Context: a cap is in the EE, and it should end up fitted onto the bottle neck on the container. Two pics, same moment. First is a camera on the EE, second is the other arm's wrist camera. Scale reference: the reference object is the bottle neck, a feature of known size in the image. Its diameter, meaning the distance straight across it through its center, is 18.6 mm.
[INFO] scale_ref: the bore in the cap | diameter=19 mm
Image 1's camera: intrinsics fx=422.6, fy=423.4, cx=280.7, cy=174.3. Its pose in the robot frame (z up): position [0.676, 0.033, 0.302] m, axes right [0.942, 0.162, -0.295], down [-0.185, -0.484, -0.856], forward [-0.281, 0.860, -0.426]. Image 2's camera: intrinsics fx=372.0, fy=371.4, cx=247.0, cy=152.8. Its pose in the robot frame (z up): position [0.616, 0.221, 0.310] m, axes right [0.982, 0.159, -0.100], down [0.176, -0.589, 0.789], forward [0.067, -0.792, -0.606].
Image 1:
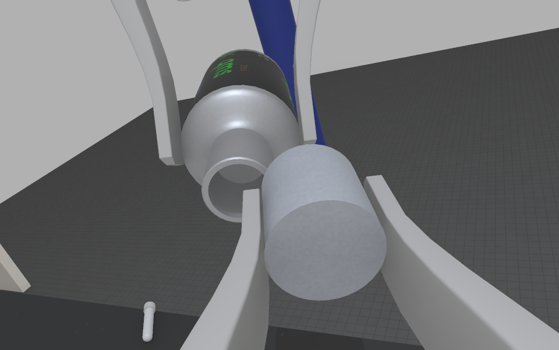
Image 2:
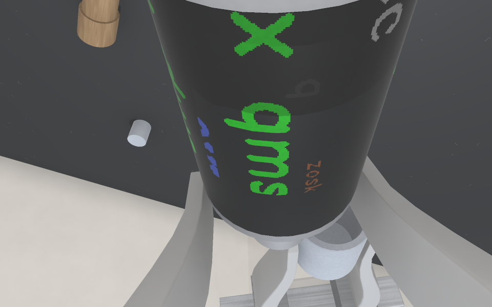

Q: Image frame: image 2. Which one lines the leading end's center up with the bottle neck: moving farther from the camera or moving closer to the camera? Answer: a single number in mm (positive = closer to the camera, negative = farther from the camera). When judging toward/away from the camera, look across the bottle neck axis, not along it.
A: 6
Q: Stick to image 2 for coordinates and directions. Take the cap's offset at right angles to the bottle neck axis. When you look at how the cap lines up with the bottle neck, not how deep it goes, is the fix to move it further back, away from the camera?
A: No
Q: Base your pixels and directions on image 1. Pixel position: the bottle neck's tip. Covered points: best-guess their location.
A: (239, 191)
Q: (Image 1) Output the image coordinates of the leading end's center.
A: (309, 187)
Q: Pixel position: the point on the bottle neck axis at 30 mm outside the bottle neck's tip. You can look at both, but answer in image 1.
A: (234, 271)
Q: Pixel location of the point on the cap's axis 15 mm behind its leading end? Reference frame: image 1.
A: (317, 221)
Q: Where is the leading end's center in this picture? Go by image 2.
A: (333, 215)
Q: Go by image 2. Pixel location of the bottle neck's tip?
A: (278, 221)
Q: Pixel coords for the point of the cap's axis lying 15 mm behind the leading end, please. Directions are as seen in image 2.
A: (328, 235)
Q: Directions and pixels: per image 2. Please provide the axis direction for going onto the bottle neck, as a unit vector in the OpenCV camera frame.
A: [-0.07, -0.59, -0.80]
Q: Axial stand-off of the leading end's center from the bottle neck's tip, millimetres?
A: 1 mm
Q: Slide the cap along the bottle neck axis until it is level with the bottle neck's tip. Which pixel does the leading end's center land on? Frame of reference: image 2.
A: (334, 213)
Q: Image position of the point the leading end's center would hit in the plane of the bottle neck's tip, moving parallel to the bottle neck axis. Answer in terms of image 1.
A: (308, 185)
